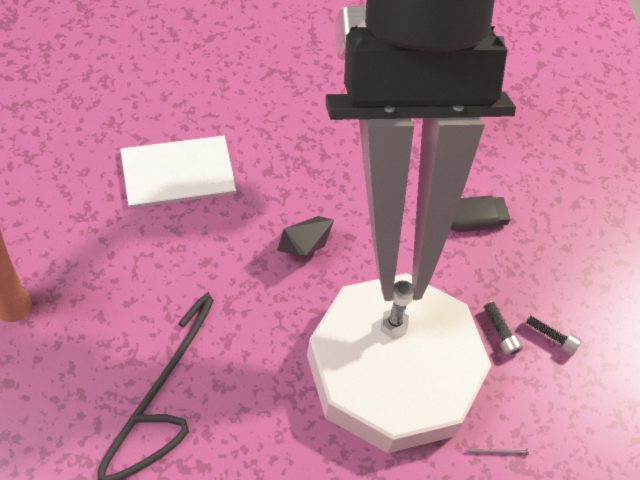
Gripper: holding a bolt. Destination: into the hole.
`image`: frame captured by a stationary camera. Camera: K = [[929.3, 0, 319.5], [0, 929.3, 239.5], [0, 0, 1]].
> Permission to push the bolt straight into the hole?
Yes. It's lined up and straight, so guide it straight in.
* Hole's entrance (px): [395, 320]
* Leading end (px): [396, 319]
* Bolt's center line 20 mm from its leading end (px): [400, 302]
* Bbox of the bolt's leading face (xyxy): [389, 313, 402, 325]
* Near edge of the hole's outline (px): [393, 326]
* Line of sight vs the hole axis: 29°
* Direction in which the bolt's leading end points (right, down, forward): [-0.05, 0.55, 0.84]
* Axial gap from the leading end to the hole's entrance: 1.2 mm
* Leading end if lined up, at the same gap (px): [396, 319]
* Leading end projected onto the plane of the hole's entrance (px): [395, 320]
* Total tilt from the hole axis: 2°
